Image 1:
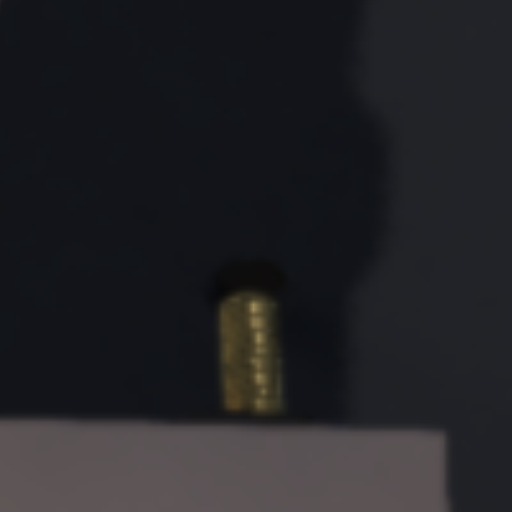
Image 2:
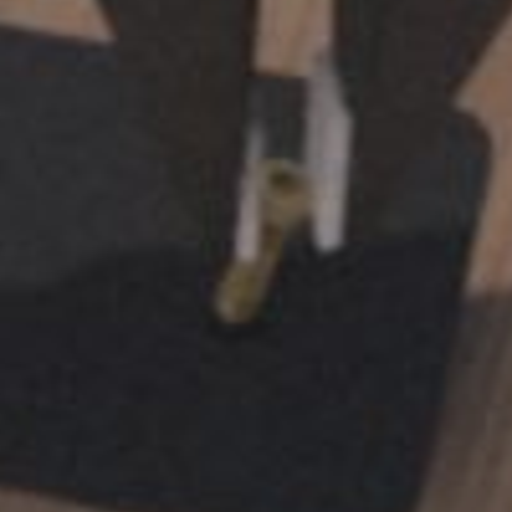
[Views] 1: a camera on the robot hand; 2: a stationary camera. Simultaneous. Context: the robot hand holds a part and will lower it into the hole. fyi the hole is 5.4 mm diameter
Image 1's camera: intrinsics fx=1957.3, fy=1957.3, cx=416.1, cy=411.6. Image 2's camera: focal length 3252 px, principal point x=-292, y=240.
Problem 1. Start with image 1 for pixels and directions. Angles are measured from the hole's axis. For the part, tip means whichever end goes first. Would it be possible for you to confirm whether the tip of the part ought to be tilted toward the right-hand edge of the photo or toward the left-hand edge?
It ought to be tilted toward the right-hand edge.
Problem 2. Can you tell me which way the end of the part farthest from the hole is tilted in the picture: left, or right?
Right
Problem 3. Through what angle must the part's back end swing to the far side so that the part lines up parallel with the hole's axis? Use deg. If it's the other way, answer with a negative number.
-13.6
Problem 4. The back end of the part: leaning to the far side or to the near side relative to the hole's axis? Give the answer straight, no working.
far side
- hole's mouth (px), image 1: x=250, y=292
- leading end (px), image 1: x=249, y=308
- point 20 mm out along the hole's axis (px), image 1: x=226, y=506
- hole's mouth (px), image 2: x=235, y=316
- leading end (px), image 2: x=234, y=307
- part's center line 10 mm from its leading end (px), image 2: x=260, y=240
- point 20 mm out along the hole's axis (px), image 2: x=241, y=201
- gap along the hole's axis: 1.7 mm
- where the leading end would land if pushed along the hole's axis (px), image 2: x=233, y=316
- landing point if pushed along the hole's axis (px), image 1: x=250, y=291
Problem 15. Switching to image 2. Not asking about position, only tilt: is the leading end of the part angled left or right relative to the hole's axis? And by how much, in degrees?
left, 12.4°
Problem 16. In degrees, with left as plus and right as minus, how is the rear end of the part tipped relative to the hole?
-12.4°
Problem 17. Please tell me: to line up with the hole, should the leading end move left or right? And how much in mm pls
right, 0.1 mm
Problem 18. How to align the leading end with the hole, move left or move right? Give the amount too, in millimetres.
right, 0.1 mm
